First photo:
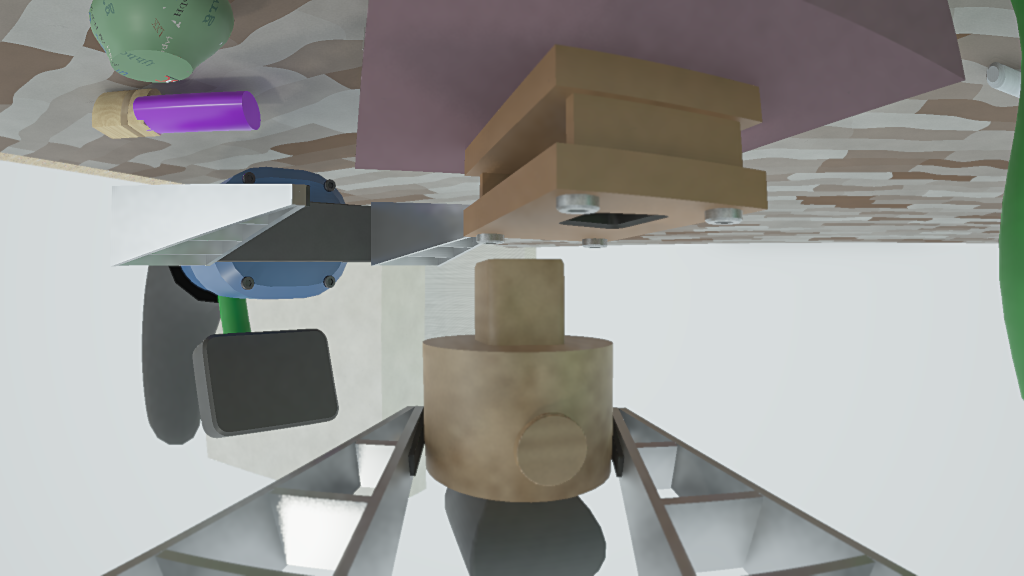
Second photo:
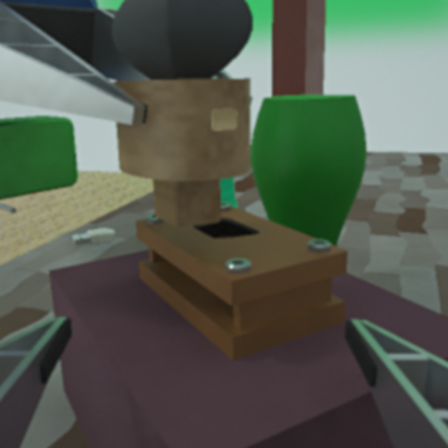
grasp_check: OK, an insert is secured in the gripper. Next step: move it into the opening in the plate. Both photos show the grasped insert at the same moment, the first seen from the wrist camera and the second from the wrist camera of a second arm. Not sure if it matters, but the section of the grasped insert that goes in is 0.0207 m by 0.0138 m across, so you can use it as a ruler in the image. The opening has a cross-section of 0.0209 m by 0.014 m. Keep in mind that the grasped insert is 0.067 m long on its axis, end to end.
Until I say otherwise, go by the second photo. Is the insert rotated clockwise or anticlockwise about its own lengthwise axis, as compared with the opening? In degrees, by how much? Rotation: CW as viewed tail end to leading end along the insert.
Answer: 2° anticlockwise
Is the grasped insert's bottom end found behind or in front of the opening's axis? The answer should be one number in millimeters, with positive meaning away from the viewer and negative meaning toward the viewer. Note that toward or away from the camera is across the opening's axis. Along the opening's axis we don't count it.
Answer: -13
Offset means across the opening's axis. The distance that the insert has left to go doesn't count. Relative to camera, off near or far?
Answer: Near
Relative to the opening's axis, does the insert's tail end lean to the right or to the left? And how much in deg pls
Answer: 1° right
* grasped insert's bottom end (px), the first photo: (515, 261)
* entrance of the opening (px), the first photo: (608, 220)
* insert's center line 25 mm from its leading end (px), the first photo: (516, 391)
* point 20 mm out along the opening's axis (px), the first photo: (608, 324)
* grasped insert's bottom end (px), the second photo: (185, 217)
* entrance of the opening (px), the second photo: (223, 228)
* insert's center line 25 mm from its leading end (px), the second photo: (182, 133)
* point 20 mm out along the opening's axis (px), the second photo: (222, 168)
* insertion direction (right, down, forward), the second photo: [0.04, 0.96, 0.26]
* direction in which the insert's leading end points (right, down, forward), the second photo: [0.02, 0.97, 0.26]
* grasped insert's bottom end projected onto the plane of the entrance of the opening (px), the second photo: (186, 243)
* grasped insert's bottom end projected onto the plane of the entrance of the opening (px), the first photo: (515, 220)
